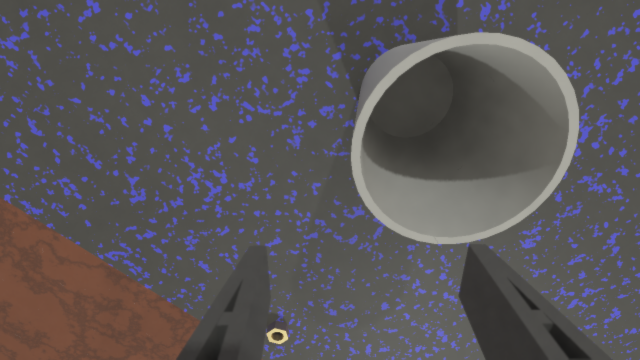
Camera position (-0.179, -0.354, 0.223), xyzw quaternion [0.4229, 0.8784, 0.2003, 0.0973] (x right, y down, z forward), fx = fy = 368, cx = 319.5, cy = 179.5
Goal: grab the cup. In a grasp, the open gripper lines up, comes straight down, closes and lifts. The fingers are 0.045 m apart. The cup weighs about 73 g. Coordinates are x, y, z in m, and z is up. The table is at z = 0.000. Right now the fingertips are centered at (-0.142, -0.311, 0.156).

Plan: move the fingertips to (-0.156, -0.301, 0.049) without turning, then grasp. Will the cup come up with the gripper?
Yes.
